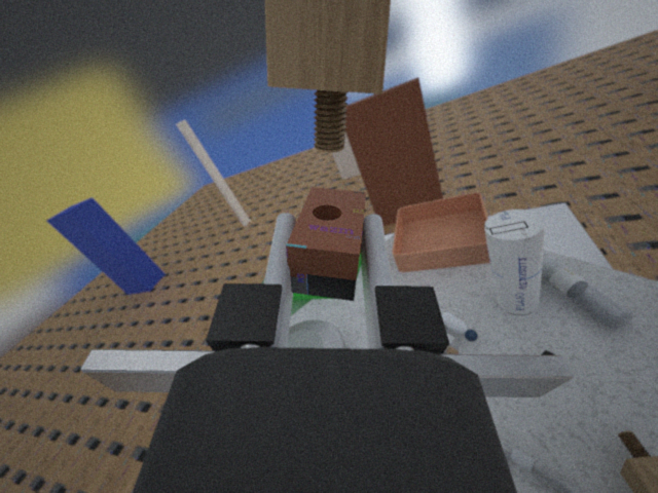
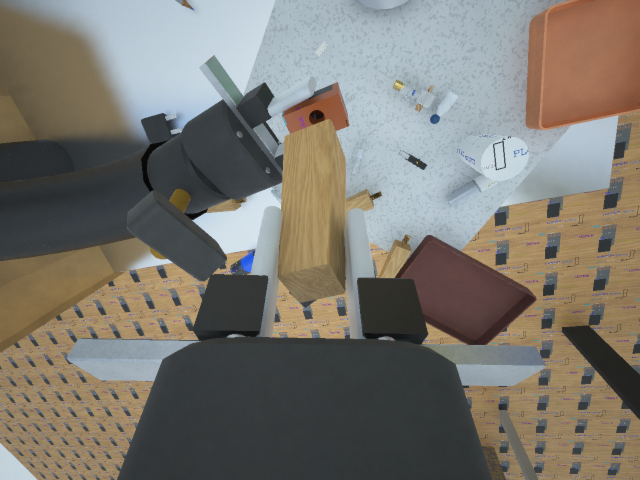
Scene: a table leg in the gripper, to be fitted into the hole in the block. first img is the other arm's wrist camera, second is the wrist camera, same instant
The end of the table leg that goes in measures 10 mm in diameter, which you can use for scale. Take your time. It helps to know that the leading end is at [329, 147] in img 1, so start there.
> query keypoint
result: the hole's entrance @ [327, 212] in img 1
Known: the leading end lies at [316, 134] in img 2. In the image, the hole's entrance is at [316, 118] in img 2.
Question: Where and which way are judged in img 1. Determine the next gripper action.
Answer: It's lined up and straight, so slide it straight in.

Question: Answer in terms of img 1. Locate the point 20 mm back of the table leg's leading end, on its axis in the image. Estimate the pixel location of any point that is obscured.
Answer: [331, 75]

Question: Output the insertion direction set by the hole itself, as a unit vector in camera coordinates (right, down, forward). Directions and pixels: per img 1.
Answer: [-0.03, 0.79, 0.62]

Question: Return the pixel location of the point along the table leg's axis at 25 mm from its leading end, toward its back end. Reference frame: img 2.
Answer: [315, 155]

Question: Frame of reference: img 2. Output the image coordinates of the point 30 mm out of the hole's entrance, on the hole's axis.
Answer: [316, 139]

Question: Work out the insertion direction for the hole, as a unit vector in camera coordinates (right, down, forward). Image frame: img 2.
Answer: [0.00, -0.73, 0.68]

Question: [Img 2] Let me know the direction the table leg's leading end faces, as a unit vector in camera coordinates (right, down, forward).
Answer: [0.00, -0.73, 0.68]

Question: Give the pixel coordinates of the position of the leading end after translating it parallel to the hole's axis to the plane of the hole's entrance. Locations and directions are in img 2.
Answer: [316, 118]

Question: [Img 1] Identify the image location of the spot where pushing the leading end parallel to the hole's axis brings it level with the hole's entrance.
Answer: [327, 212]
